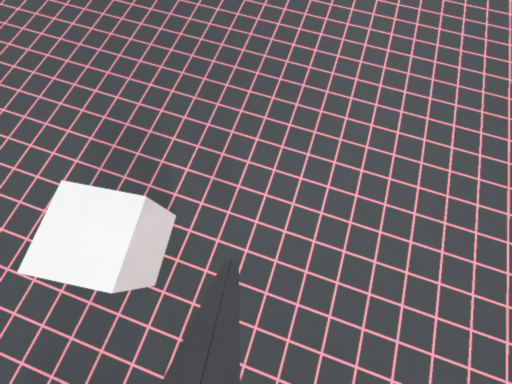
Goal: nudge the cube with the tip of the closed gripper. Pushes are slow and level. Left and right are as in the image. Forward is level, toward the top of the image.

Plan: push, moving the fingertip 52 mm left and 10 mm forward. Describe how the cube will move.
It slides along with almost no turn.
